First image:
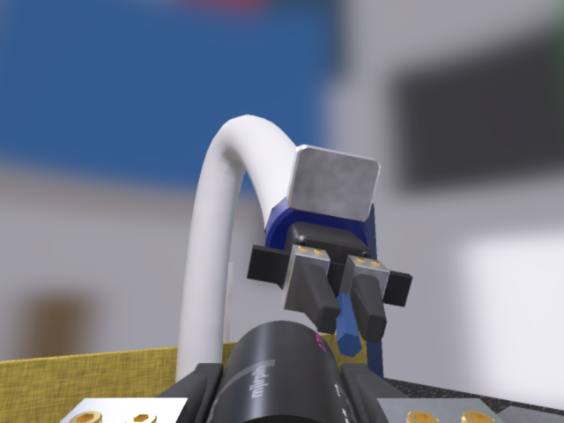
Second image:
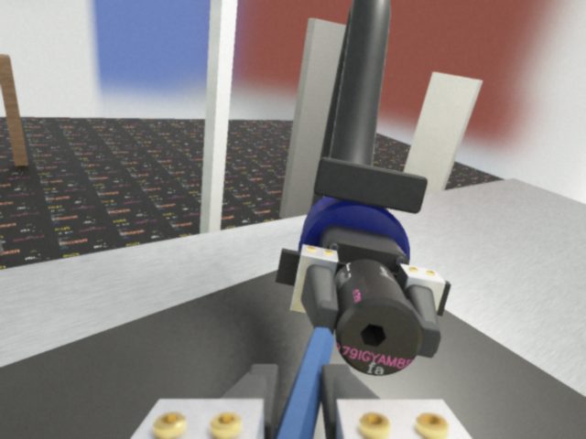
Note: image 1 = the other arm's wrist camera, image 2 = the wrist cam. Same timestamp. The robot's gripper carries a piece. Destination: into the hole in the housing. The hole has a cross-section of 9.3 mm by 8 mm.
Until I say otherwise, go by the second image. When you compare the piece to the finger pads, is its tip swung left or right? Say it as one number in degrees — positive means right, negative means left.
+11
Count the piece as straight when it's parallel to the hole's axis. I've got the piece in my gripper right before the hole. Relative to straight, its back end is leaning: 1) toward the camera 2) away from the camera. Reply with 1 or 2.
1
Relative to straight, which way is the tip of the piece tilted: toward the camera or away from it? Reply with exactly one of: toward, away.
away
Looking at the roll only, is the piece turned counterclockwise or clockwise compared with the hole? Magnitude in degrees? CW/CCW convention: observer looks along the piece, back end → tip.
Counterclockwise, 11°
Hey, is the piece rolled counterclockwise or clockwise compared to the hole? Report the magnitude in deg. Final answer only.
Counterclockwise, 11°
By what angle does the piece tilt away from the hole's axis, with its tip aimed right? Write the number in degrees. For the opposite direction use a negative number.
+7
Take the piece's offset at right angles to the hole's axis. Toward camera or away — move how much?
8.0 mm away from the camera.
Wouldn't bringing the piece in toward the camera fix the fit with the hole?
No
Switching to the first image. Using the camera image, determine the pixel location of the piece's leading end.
(349, 345)
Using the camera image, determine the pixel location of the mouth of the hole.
(290, 368)
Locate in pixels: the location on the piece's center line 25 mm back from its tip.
(346, 319)
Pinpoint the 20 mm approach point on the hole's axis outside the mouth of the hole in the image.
(289, 342)
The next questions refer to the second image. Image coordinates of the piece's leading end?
(322, 338)
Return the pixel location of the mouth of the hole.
(373, 335)
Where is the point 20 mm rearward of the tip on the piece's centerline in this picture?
(312, 371)
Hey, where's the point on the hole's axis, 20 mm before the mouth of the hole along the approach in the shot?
(382, 368)
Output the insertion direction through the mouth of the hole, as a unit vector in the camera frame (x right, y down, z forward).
[0.07, -0.19, 0.98]
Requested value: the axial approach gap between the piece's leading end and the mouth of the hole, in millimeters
12.6 mm
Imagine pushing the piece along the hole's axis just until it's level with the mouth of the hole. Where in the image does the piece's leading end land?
(321, 320)
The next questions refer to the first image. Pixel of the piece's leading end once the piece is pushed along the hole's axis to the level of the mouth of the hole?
(358, 362)
